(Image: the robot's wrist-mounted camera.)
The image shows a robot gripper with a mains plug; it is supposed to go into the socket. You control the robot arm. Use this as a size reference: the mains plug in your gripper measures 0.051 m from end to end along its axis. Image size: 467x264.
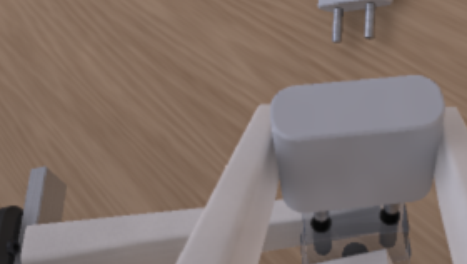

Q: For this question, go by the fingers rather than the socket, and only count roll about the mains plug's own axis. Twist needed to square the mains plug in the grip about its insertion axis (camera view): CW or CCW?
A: CW
